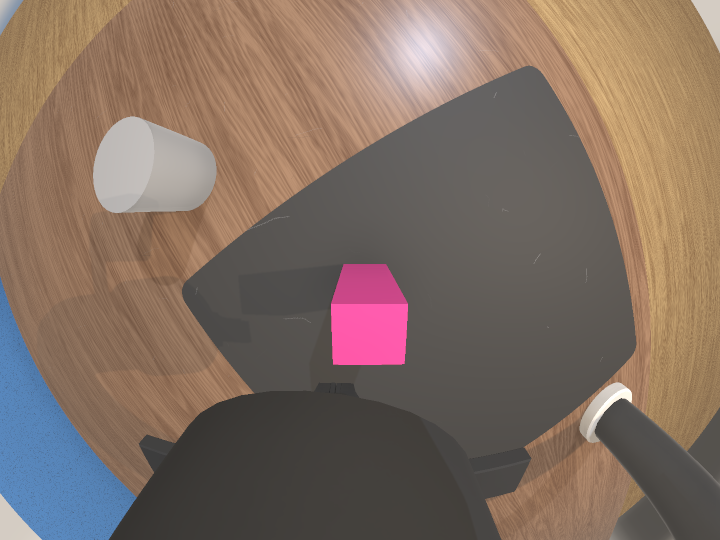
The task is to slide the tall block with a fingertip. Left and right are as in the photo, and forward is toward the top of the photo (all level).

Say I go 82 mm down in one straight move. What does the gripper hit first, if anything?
The tall block
